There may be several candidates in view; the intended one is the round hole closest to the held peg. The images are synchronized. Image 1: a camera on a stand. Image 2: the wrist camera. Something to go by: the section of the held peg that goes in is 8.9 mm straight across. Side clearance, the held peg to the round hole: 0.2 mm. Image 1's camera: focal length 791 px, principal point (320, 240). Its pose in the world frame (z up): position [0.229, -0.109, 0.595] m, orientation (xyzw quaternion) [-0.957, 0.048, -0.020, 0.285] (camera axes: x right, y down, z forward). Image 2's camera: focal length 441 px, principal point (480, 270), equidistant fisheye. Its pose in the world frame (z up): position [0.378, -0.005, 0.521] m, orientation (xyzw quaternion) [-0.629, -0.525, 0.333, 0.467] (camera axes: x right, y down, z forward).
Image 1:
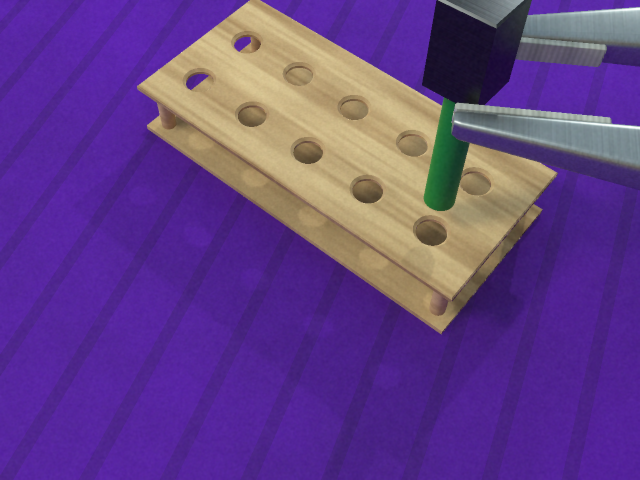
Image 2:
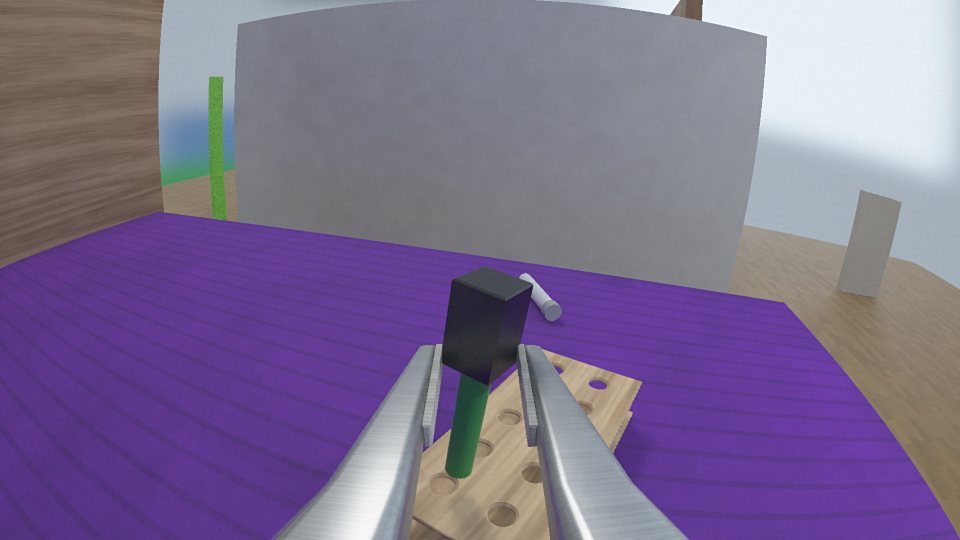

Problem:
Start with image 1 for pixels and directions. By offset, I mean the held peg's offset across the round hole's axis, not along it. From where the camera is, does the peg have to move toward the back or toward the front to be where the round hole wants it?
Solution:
front
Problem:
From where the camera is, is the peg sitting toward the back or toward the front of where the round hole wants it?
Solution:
back
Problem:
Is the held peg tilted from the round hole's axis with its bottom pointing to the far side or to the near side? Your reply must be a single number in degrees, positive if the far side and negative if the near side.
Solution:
-5
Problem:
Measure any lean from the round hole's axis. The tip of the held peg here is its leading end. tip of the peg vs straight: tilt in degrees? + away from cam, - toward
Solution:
-5°
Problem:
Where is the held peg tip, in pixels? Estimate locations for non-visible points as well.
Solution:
(438, 201)
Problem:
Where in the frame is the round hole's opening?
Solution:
(431, 230)
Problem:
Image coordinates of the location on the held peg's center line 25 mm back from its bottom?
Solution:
(453, 138)
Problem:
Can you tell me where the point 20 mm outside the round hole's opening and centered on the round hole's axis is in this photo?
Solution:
(441, 189)
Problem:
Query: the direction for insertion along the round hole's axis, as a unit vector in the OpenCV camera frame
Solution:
[-0.01, 0.55, 0.84]
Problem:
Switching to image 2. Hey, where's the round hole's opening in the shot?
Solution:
(442, 483)
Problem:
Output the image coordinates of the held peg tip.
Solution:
(458, 470)
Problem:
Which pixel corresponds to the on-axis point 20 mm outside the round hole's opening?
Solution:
(443, 441)
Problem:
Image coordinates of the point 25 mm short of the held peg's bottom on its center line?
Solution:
(469, 414)
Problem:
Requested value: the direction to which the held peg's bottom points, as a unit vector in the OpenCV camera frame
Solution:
[-0.16, 0.92, 0.35]
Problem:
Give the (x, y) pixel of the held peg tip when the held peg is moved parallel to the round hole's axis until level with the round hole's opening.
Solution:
(457, 486)
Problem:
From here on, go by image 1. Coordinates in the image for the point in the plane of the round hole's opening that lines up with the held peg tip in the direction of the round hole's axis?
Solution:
(435, 217)
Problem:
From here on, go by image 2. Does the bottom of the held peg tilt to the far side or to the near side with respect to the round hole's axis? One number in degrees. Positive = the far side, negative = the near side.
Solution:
1
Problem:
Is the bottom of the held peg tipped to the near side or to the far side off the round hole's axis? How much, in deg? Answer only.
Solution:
1° to the far side
